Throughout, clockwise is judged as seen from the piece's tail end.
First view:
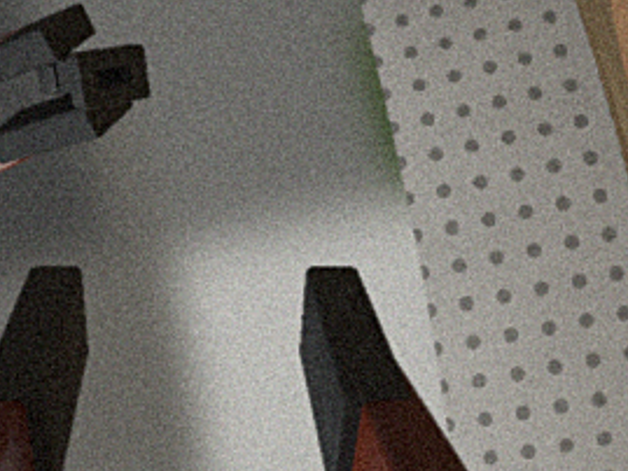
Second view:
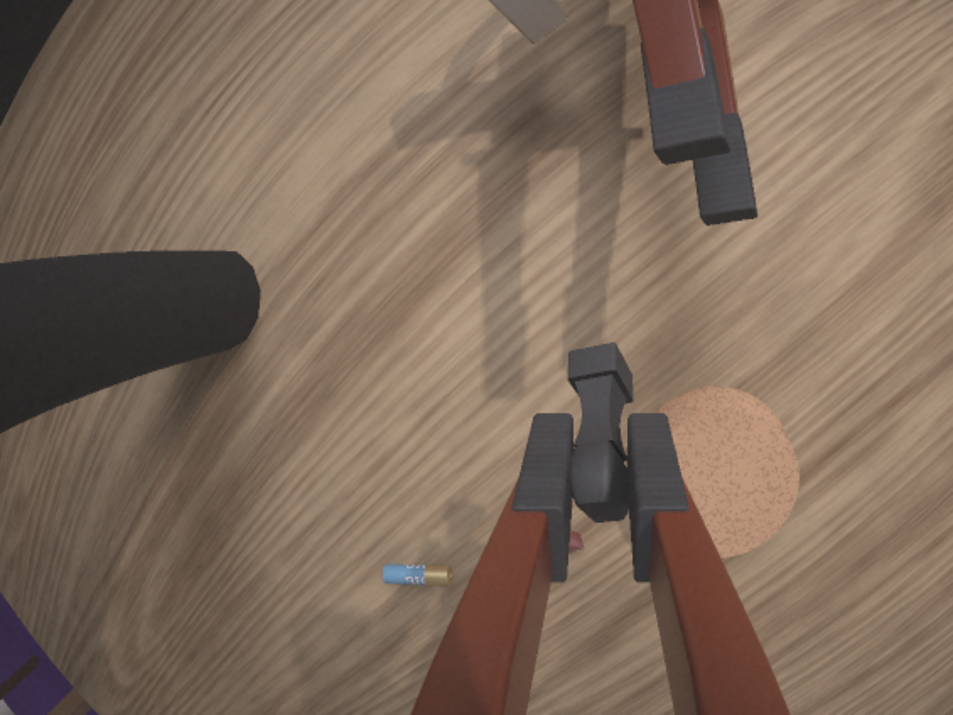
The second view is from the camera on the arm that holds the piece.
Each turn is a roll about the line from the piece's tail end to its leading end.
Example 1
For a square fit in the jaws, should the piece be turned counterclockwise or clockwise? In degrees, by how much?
clockwise, 19 degrees
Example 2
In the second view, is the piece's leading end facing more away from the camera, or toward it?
away
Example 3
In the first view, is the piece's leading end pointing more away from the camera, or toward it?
toward
